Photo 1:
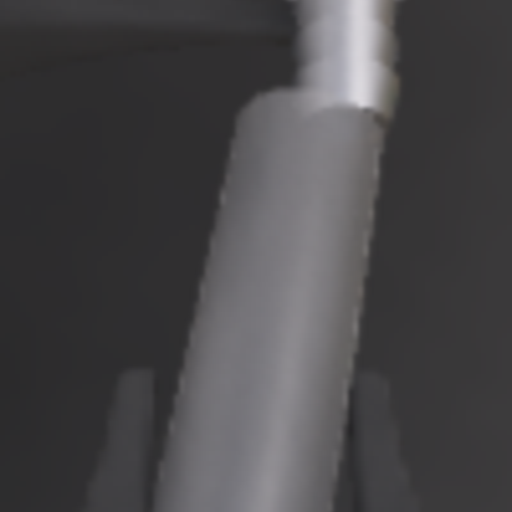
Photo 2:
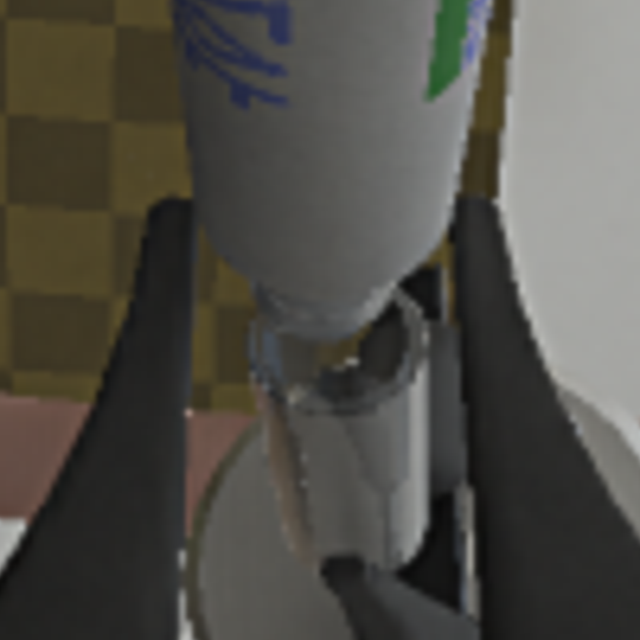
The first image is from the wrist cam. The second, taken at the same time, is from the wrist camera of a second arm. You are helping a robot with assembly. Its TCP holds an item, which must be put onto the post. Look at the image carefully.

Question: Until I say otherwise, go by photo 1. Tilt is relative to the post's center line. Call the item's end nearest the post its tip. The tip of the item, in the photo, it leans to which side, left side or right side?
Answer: right
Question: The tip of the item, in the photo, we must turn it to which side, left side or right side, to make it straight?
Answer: left
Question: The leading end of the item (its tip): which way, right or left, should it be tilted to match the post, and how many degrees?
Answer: Left, 7°
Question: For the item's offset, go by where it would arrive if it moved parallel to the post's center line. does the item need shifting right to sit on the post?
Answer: yes
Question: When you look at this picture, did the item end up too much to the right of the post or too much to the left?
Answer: left
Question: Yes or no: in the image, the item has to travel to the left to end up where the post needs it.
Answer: No
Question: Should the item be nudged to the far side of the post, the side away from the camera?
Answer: Yes
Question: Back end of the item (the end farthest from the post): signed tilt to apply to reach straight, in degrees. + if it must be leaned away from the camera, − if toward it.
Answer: 4°
